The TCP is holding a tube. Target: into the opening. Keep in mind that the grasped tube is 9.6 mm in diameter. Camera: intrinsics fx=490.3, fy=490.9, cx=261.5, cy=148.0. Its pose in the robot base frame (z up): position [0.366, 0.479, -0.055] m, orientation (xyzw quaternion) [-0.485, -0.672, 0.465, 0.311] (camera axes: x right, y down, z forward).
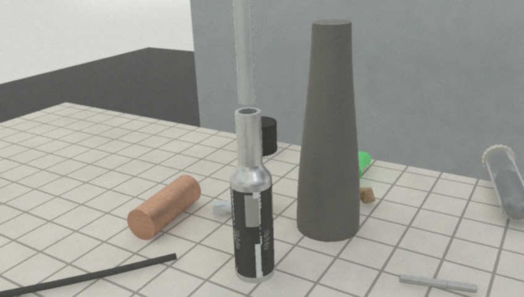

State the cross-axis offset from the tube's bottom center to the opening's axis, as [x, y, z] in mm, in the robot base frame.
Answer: [-0.1, 0.1, 0.0]

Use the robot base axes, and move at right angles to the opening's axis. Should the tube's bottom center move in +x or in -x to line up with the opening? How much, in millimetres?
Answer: 0.1 mm -x

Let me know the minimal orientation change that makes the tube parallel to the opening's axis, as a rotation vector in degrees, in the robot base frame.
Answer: [0, 0, 0]
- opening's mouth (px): (247, 111)
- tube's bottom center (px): (247, 102)
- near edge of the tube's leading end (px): (247, 104)
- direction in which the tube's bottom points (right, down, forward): [0.03, 0.93, 0.37]
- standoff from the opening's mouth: 5.2 mm
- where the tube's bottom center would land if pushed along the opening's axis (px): (247, 111)
